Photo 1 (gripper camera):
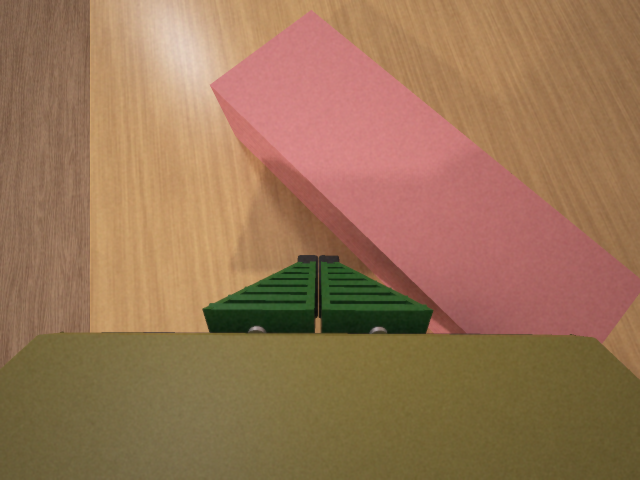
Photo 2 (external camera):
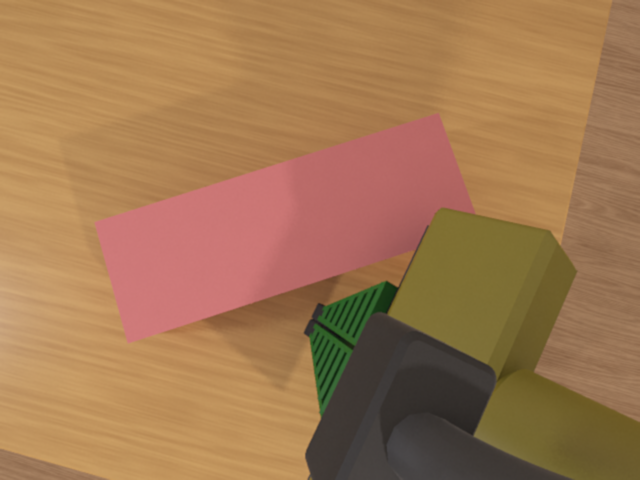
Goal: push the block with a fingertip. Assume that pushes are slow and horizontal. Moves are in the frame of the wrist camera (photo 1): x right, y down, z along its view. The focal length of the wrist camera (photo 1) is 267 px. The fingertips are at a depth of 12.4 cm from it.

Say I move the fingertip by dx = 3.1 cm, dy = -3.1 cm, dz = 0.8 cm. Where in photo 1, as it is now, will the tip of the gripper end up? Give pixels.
(380, 204)

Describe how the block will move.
It slides along with almost no turn.

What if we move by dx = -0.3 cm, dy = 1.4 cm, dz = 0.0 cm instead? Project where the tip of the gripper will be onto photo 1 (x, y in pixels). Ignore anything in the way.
(311, 298)

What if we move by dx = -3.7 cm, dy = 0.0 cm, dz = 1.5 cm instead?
(248, 265)

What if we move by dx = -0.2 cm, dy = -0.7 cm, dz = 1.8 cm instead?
(314, 251)
